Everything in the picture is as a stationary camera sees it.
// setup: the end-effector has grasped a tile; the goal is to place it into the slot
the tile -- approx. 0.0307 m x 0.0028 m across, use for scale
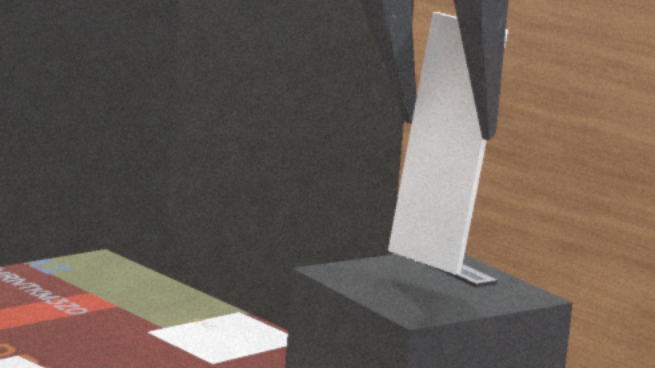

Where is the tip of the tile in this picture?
[423, 262]

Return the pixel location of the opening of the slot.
[454, 266]

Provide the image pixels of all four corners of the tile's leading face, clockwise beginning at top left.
[387, 250], [392, 250], [460, 274], [455, 274]

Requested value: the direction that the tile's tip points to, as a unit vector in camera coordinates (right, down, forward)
[-0.19, 0.97, 0.15]

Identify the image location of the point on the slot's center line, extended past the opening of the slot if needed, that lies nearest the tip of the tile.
[456, 250]

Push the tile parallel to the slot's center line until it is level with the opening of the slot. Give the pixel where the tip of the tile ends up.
[422, 279]

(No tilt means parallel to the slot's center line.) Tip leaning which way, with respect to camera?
Toward the camera.

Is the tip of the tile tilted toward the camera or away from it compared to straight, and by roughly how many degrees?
Toward the camera, 4°

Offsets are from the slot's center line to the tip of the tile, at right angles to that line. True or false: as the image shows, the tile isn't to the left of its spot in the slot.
False

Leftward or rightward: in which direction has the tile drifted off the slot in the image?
Leftward

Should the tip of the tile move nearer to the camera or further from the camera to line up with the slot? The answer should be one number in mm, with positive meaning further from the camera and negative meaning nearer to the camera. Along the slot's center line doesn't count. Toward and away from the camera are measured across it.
18.8

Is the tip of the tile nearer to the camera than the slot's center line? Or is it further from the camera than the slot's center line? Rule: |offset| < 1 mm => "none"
nearer

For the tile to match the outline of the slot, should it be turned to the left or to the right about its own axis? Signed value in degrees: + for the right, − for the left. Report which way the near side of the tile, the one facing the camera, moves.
-16

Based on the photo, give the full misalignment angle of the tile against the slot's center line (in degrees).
7°
